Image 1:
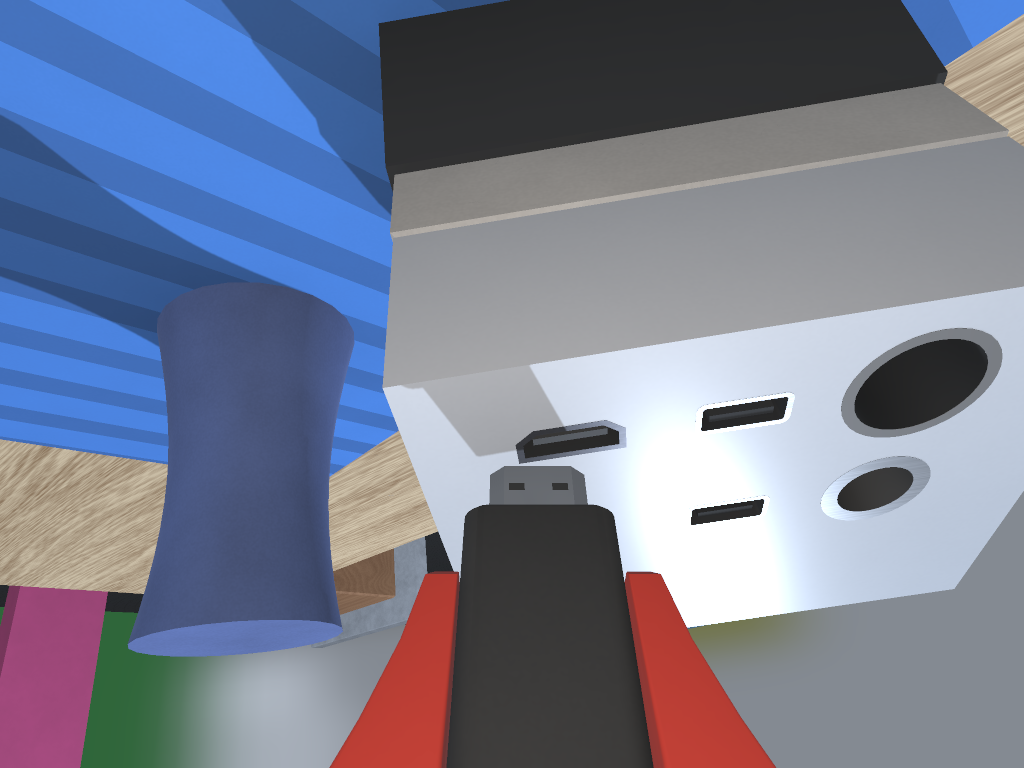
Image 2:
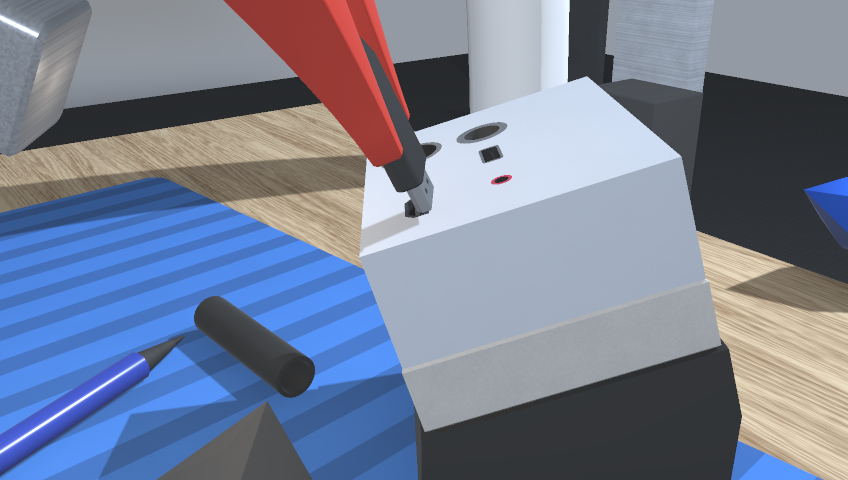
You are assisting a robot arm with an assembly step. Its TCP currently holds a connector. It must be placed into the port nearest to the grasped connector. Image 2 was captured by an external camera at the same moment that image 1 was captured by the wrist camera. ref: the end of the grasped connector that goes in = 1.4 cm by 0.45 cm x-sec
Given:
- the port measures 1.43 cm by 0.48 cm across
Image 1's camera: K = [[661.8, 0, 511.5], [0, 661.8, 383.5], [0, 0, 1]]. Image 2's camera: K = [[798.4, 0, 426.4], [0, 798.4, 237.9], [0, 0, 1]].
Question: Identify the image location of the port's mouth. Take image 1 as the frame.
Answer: (571, 440)
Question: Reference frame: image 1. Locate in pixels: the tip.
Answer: (537, 475)
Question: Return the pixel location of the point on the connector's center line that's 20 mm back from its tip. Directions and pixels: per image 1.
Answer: (541, 591)
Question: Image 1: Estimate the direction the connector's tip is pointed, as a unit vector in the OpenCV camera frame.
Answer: [0.00, -0.62, 0.79]
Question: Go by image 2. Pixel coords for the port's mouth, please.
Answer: (416, 206)
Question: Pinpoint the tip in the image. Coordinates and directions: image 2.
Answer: (425, 201)
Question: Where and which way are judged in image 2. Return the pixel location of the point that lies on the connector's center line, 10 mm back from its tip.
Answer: (410, 171)
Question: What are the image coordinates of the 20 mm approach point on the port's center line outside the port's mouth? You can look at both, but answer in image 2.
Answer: (394, 143)
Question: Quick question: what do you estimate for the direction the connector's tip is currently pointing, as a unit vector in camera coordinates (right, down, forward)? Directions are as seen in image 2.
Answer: [0.42, 0.80, 0.43]
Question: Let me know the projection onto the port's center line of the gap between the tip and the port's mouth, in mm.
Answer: 2.7
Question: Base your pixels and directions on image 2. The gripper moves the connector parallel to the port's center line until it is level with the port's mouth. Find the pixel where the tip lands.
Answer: (428, 210)
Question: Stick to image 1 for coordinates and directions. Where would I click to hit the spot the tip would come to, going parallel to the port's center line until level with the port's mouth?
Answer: (535, 461)
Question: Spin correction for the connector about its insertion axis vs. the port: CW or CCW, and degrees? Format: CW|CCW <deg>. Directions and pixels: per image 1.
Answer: CCW 8
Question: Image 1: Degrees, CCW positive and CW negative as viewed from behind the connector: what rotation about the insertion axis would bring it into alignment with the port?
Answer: 8°
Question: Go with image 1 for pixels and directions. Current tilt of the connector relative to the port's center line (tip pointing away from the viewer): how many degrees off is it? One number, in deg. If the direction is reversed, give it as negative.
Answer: 7
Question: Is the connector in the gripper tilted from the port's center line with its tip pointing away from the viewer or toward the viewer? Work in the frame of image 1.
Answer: Away
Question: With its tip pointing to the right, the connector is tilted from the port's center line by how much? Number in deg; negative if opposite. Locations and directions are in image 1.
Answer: 4
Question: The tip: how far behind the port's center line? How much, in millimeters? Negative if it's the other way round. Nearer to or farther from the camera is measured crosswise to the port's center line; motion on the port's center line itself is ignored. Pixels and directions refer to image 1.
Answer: 3.4
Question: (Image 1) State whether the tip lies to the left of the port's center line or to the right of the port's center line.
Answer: Left
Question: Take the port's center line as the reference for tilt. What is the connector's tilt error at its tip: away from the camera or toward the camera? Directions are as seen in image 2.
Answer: The tip is off by 4° away from the camera.
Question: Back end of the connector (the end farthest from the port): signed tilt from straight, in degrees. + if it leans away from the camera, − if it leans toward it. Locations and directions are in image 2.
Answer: -4°
